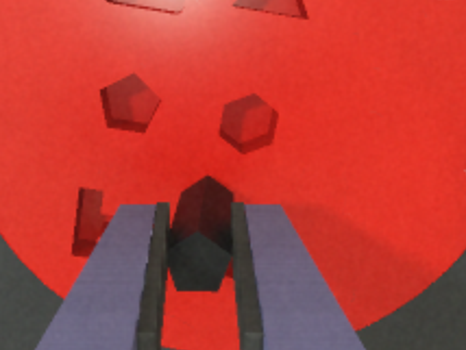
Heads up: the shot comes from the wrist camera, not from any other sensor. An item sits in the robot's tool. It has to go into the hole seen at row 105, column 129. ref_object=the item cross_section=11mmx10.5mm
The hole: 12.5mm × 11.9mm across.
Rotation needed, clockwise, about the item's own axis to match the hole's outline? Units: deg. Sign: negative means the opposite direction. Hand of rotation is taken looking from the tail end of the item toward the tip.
+10
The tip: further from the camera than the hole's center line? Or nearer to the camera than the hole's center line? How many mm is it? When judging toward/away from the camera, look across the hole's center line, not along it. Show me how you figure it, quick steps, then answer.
Tip at [207, 201], hole at [129, 105]
Gap along the axis ≈ 2.3 mm
Pushed straight in, it lands at [207, 197]
Its miss has a component of 81.7 px further from the camera
Scale that way ≈ 4.69 px/mm
Offset = 81.7 / 4.69 = 17.4 mm
Answer: 17.4 mm further
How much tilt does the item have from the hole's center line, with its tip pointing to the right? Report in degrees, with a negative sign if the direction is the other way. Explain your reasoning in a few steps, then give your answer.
Tip at [207, 201]
20 mm back along its center line: [201, 240]
If it were straight, that would be at [210, 241]
The difference has a component of 9.3 px to the left
At about 5.73 px/mm, that's 9.3 / 5.73 = 1.6 mm
Its tail end leans asin(1.6 / 20) = 5° that way, so its tip points to the right
Answer: +5
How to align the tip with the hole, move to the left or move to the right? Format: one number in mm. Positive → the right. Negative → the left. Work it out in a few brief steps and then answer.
Tip at [207, 201], hole at [129, 105]
Gap along the axis ≈ 2.3 mm
Pushed straight in, it lands at [207, 197]
Its miss has a component of 89.0 px to the right
Scale that way ≈ 4.9 px/mm
Offset = 89.0 / 4.9 = 18.2 mm
Answer: -18.2
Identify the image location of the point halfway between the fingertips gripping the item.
[200, 222]
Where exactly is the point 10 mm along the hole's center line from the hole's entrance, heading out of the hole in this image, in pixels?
[124, 116]
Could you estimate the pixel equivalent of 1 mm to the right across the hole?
5.0
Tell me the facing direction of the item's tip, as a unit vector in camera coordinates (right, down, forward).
[0.07, -0.26, 0.96]
